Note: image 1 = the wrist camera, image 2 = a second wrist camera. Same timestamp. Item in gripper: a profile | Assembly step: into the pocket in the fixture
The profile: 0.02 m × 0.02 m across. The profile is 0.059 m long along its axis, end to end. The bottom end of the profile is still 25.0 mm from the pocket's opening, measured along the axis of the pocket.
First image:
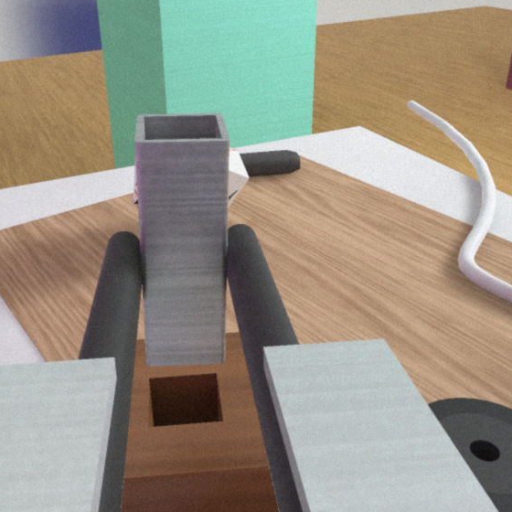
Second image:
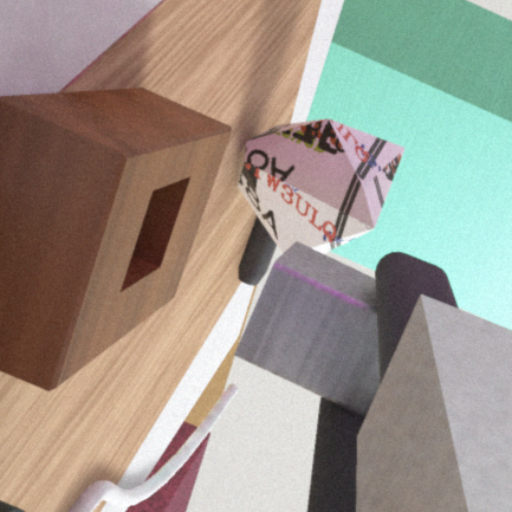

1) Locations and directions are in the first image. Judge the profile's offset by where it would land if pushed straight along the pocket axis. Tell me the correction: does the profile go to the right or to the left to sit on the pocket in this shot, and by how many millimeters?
To the left, 1.1 millimeters

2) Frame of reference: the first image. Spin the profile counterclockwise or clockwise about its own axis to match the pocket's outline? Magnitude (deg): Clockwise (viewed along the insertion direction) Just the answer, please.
1 deg counterclockwise
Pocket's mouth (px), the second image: (156, 232)
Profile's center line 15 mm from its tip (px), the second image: (338, 330)
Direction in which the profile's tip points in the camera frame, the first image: [0.00, 0.89, 0.46]
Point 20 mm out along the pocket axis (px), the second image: (252, 273)
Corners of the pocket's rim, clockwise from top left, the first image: (148, 378), (216, 373), (223, 421), (148, 427)
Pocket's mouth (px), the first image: (184, 398)
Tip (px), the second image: (266, 296)
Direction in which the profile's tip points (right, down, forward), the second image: [-0.90, -0.43, -0.05]

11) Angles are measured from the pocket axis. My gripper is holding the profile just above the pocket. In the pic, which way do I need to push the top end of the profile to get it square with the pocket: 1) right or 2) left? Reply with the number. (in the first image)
2
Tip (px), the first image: (184, 340)
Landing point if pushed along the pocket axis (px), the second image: (143, 243)
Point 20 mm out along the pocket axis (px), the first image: (180, 343)

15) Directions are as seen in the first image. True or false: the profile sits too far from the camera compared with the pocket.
False

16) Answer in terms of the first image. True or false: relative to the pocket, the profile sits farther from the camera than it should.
False
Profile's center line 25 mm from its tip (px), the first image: (183, 258)

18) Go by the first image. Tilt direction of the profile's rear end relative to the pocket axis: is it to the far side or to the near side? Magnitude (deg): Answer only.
0 deg

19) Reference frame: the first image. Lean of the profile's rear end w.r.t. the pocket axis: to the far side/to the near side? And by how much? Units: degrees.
0 deg
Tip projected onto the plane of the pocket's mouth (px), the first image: (189, 412)

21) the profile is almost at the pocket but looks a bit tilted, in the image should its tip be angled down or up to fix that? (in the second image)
its tip should be angled down.

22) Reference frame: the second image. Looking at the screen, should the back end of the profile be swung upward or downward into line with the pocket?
upward
